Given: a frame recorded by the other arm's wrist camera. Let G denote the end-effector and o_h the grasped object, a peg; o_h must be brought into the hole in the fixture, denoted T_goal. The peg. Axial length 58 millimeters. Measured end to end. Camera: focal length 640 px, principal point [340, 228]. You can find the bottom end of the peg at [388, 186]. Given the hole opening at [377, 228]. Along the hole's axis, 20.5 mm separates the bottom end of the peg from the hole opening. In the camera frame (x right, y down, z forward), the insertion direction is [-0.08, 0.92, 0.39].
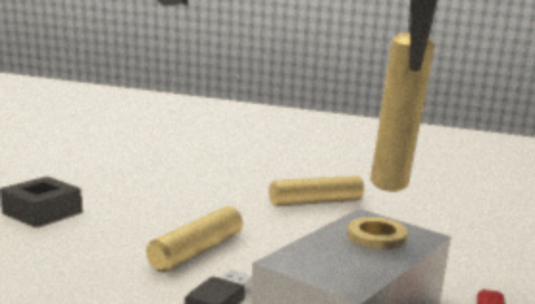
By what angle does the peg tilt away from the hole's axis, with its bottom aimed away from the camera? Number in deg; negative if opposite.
2
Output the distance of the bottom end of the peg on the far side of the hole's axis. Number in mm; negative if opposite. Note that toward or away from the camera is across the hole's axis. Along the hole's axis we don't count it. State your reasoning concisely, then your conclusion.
Bottom at [388, 186], hole at [377, 228]
Gap along the axis ≈ 20.5 mm
Pushed straight in, it lands at [382, 233]
Its miss has a component of 4.4 px toward the camera
Scale that way ≈ 0.93 px/mm
Offset = 4.4 / 0.93 = 4.7 mm
Answer: -4.7
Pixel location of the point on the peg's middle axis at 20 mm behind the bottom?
[396, 138]
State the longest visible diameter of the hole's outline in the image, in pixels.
38
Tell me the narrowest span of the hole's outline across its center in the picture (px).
15
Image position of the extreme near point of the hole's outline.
[376, 235]
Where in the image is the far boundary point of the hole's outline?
[378, 221]
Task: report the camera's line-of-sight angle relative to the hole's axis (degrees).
67
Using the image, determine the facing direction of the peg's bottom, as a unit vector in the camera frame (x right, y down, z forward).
[-0.13, 0.90, 0.43]
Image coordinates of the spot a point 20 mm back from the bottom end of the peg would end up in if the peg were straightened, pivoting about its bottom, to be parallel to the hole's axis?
[394, 137]
